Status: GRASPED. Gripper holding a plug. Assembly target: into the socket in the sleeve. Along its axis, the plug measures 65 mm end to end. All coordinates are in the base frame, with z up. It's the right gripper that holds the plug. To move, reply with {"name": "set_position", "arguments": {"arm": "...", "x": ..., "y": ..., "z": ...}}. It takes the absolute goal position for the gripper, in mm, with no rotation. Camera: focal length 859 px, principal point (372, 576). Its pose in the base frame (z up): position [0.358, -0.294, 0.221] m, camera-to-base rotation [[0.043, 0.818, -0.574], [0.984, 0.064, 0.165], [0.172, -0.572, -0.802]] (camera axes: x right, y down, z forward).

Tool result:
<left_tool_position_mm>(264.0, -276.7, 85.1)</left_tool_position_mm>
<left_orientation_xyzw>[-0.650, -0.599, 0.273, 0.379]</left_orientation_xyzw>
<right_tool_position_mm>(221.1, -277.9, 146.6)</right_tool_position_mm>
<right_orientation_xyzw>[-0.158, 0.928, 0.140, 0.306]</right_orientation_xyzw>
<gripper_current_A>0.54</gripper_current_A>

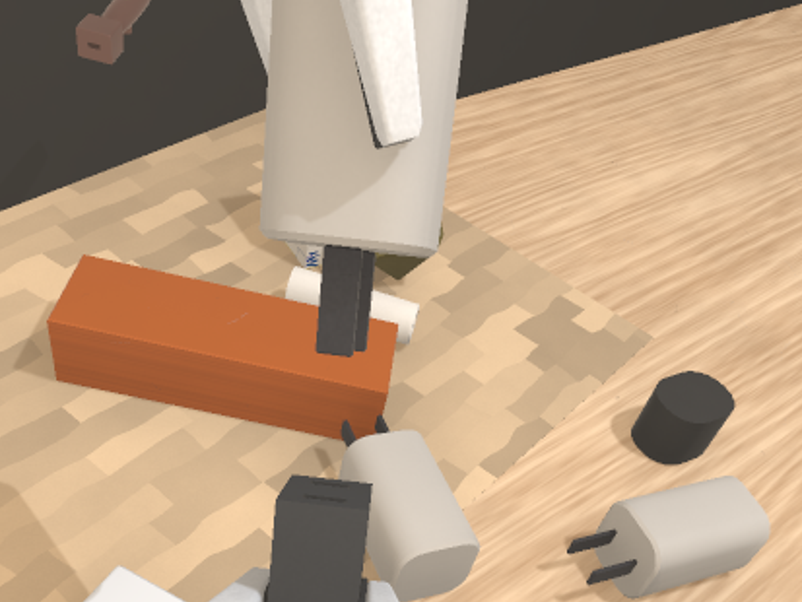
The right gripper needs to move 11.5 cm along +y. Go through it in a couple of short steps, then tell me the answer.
Now at (221.1, -277.9, 146.6)
Move by (0.0, 115.0, 0.0)
x: 221.1 + 0.0 = 221.1
y: -277.9 + 115.0 = -162.9
z: 146.6 + 0.0 = 146.6
Answer: {"name": "set_position", "arguments": {"arm": "right", "x": 221.1, "y": -162.9, "z": 146.6}}
